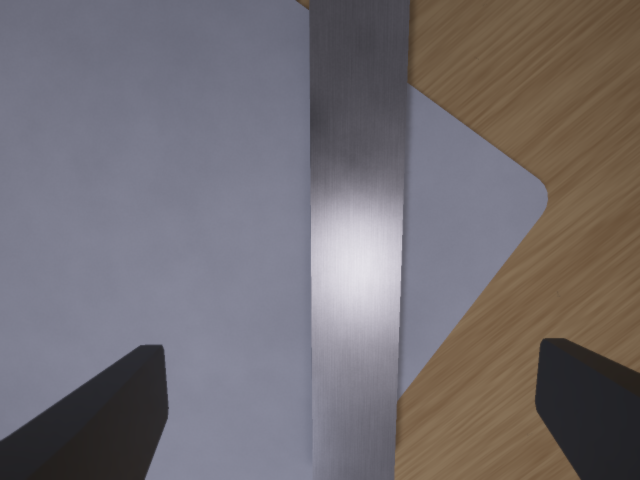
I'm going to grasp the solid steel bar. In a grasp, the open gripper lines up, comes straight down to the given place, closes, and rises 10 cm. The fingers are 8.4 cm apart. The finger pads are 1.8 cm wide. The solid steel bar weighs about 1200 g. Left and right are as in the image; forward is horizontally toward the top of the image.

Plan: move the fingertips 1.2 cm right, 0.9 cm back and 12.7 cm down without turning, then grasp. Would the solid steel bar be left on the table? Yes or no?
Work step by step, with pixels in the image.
Open fingertips: (265, 266) and (443, 263)
Their height above the table: 1.1 cm
Way in: clear.
The fingers overlap it by 0.5 cm from their tips.
Width at the pads: 4.1 cm
Once gripped, the pads press on it head-on.
Weight: about 1200 g
Center of mass: (354, 262), 0.1 cm horizontally from the middle of where it's gripped
The pads can hold that.
Answer: No
